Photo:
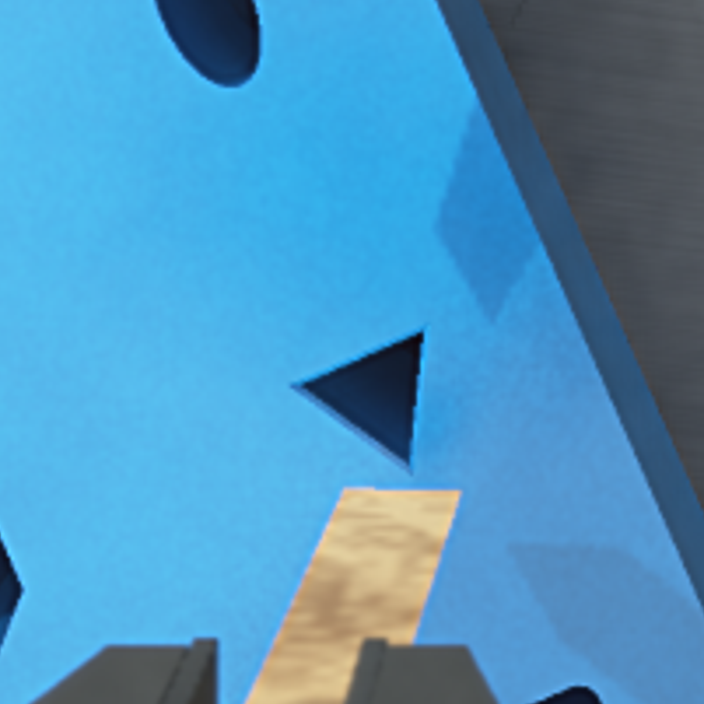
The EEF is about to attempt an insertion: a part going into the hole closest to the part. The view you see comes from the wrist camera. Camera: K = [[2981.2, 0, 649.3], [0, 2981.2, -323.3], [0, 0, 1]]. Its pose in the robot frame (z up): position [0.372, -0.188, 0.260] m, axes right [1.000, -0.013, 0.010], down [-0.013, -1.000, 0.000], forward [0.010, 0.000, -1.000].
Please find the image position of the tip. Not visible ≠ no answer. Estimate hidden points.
(402, 523)
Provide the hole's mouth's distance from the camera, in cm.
23.2 cm
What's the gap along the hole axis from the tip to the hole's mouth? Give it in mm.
Hard to tell from nearly end-on: roughly 0 to 18 mm. A side view would help.
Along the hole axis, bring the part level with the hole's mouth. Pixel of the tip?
(415, 472)
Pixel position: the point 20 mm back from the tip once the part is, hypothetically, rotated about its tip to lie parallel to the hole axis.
(380, 611)
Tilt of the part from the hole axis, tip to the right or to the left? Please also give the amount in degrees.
right, 2 degrees
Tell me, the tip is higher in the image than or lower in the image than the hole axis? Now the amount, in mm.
lower, 6 mm
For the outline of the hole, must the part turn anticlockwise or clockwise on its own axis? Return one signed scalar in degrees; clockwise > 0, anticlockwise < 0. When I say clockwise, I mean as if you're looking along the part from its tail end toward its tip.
-24
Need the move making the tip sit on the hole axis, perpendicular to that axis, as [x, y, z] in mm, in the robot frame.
[-2.8, 5.9, 0.0]
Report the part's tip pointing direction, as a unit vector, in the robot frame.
[0.04, 0.02, -1.00]
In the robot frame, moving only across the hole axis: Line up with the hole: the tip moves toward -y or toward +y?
+y
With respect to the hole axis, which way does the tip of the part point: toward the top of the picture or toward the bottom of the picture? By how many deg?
up, 1 degree
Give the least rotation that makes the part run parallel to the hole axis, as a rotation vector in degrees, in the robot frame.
[-1, 2, 0]
